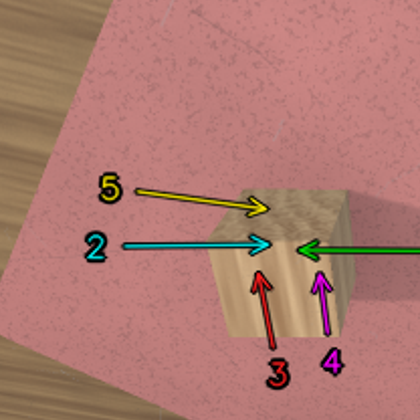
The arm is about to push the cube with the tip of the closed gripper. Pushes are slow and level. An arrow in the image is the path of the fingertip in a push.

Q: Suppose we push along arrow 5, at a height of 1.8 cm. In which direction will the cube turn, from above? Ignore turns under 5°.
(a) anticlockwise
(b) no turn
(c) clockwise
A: c
